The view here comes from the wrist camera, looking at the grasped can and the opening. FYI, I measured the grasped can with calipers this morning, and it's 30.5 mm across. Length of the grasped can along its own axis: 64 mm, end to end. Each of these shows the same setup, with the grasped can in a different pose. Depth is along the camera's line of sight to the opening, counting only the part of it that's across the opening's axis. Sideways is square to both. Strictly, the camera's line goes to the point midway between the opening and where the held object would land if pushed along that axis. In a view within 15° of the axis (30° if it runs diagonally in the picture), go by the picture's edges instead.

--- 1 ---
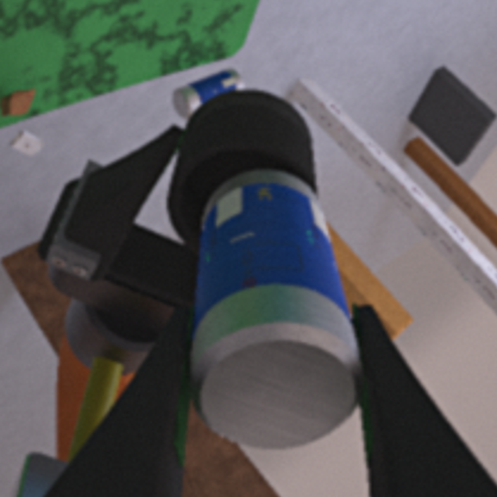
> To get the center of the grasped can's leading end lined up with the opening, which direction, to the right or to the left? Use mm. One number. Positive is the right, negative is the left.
-6
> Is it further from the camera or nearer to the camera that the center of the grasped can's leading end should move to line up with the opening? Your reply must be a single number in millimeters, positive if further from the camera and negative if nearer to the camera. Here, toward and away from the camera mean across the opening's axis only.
-1
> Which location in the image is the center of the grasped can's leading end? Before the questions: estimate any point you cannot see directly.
(263, 221)
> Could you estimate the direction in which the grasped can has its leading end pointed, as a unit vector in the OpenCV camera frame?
[-0.06, -0.48, 0.88]
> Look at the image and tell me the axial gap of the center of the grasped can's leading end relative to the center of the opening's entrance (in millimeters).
3

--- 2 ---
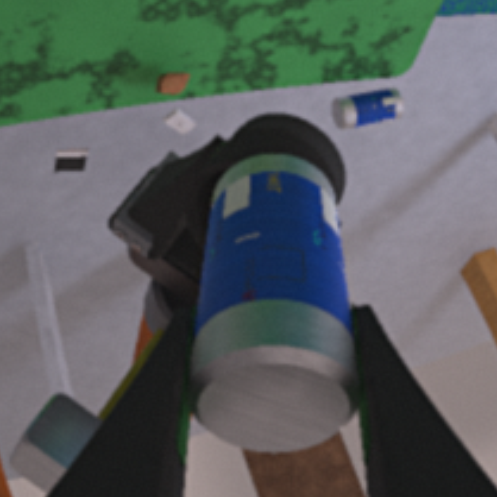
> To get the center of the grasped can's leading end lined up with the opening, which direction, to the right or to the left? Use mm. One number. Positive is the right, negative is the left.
-3
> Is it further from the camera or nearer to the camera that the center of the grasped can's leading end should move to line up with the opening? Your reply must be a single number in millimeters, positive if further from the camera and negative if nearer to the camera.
+18
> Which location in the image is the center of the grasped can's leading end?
(274, 202)
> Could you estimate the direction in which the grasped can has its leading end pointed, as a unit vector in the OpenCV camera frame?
[-0.01, -0.60, 0.80]
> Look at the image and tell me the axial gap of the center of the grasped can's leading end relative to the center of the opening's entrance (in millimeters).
7

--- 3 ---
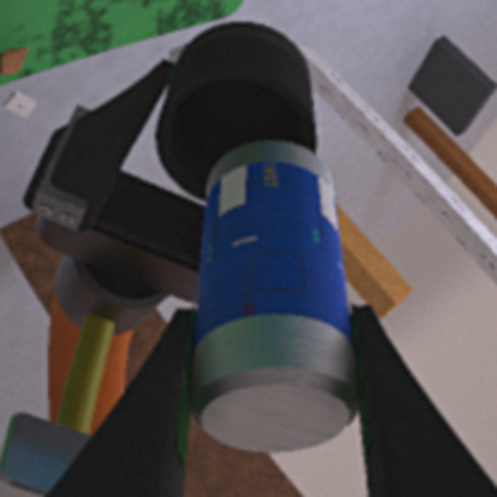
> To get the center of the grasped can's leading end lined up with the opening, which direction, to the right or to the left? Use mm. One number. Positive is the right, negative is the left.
-9
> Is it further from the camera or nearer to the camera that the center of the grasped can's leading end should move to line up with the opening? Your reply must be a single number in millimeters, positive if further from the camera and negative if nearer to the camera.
-9
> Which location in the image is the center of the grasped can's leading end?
(269, 185)
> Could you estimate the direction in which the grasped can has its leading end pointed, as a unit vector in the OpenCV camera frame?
[-0.03, -0.70, 0.71]
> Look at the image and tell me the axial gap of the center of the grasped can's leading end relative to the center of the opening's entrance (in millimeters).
4

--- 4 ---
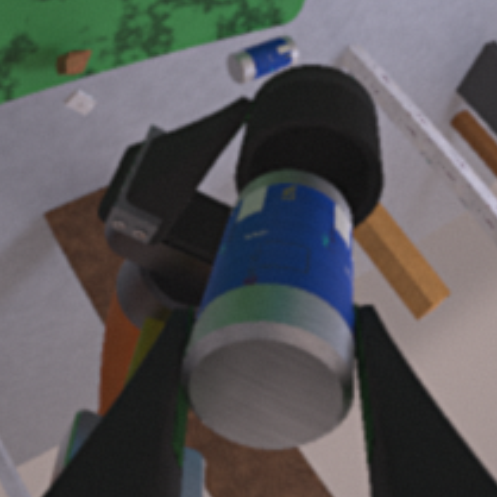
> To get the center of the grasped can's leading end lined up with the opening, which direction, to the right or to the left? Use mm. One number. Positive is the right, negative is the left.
+4
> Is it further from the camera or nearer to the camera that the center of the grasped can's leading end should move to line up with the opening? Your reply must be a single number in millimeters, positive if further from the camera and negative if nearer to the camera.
-5
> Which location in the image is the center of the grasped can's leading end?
(291, 221)
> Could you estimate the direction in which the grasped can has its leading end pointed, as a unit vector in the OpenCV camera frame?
[0.08, -0.48, 0.88]
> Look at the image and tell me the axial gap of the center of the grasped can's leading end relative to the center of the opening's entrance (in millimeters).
11
